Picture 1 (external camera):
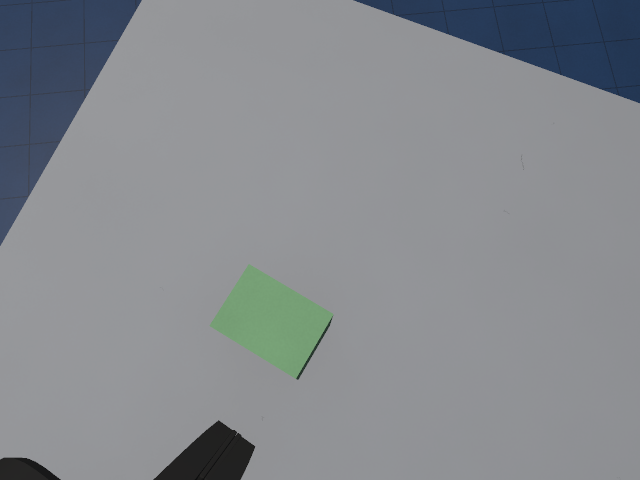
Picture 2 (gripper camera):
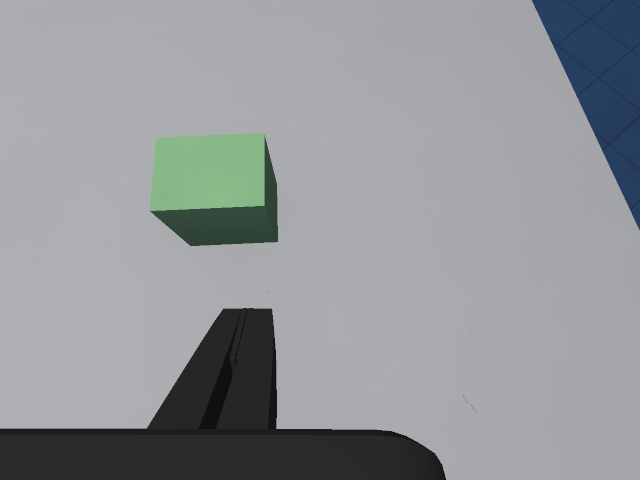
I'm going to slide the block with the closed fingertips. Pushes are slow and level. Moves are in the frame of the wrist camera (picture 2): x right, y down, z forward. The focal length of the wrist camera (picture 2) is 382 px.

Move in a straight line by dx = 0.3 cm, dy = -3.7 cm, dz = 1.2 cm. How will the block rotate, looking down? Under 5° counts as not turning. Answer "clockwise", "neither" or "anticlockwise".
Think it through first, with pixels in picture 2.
The push goes from (249, 320) to (263, 211).
In picture 2, it goes mostly up.
The center of mass is at (223, 195). Projected to the push's height, it's at (229, 205).
The push's line passes right of the center of mass.
Pushing up, right of the center of mass, turns it counterclockwise.
Answer: anticlockwise

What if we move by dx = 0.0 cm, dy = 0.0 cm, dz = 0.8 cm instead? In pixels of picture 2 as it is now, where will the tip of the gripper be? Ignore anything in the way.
(253, 316)

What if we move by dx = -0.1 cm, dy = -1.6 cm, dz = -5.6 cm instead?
(189, 298)
